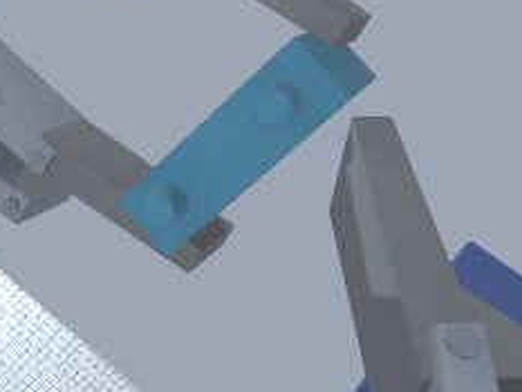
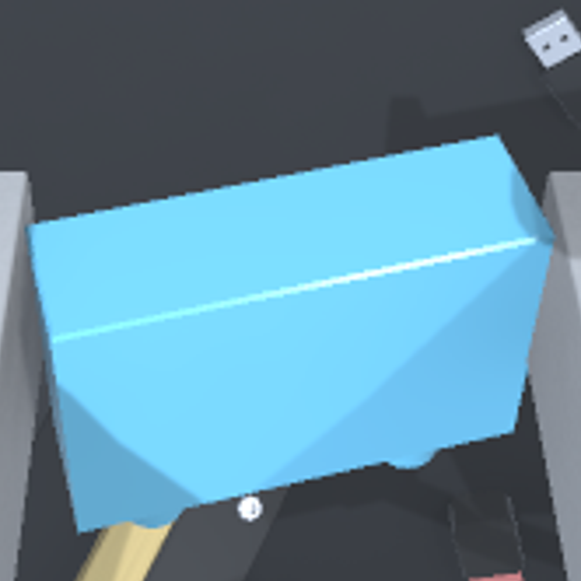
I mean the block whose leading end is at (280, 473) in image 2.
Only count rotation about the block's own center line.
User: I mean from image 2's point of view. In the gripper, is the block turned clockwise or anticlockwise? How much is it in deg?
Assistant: Anticlockwise, 15.2°
